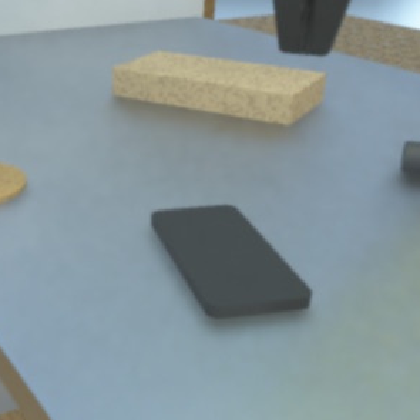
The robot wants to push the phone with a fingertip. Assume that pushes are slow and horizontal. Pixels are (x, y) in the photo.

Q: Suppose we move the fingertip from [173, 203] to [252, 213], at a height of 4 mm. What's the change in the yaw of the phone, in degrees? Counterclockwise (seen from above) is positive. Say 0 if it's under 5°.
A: -19
